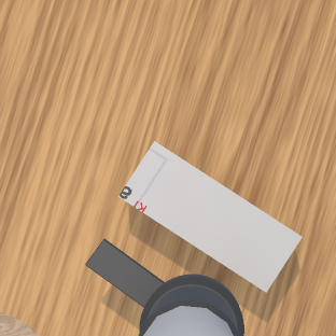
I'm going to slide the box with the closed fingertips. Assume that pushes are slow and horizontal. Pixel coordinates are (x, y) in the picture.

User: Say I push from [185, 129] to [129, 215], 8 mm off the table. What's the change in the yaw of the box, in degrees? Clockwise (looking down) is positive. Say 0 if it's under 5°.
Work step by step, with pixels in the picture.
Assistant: In the picture, it goes mostly down.
The center of mass is at [210, 216].
The push's line passes left of the center of mass.
Pushing down, left of the center of mass, turns it counterclockwise.
Answer: -44
